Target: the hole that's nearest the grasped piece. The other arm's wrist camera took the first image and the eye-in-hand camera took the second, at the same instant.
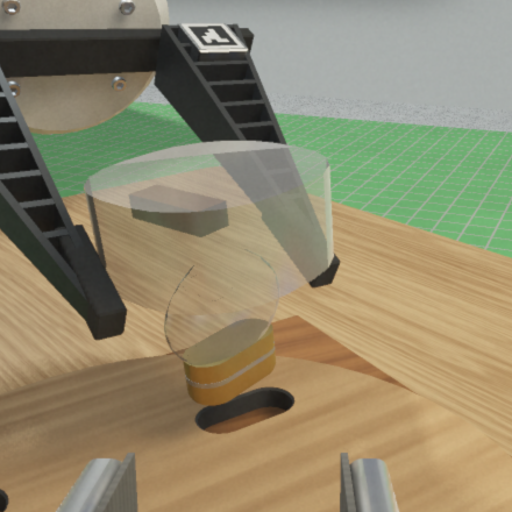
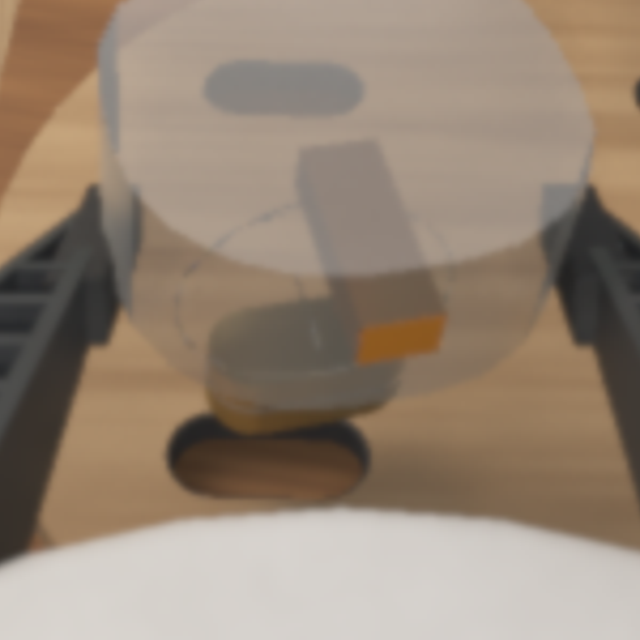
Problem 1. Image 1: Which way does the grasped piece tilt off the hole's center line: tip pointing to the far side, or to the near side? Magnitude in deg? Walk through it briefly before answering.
If it were straight, the grasped piece would be seen about 59° from end-on
It's seen about 58° from end-on
Its top leans 59 - 58 = 1° to the near side, so its tip points to the far side
So: Far side, 1 deg

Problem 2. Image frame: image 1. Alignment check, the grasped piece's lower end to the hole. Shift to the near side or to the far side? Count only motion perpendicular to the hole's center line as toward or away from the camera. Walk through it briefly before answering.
Image 1: tip at (233, 379), hole at (245, 409)
Image 2: tip at (303, 388), hole at (268, 453)
Let g be the gap along the axis, d the offset away from image 1's camera, and s the offset to the right in image 1
s ≈ -2.8 mm
In image 1 it looks 7.5 mm out along the axis: 0.83 g + 0.55 d = 7.5
In image 2 it looks 8.4 mm out along the axis: 0.55 g - 0.72 d + 0.43 s = 8.4
Solving: g = 11.9 mm, d = -4.3 mm
So: Far side

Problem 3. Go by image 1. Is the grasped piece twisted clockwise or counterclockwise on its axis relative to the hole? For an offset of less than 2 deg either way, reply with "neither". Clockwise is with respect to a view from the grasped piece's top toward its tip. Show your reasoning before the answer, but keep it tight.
Across its tip, its midline runs from (197, 402) to (266, 358)
Matched to the hole, that would run from (190, 397) to (274, 363)
So it's rolled about 16° counterclockwise
So: Counterclockwise

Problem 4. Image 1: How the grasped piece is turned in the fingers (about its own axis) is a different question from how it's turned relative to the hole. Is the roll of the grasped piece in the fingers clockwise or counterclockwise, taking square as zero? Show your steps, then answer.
Across its tip, its midline runs from (197, 402) to (266, 358)
Square in the fingers, that would run from (190, 397) to (274, 363)
So it's rolled about 16° counterclockwise
So: Counterclockwise

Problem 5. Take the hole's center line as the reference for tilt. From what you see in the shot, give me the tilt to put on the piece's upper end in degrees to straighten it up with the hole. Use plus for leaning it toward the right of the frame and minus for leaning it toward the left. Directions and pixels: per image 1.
4°

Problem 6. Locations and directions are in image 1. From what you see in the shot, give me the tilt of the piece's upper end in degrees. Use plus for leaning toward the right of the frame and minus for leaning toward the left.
-4°
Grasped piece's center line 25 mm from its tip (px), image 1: (222, 290)
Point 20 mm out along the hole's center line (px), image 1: (243, 342)
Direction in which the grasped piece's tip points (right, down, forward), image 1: [0.06, 0.90, 0.44]
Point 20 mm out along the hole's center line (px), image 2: (267, 365)
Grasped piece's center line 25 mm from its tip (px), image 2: (320, 266)
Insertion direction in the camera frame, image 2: [-0.03, 0.70, 0.71]
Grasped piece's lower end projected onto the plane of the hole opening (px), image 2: (301, 439)
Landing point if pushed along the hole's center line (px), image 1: (235, 419)
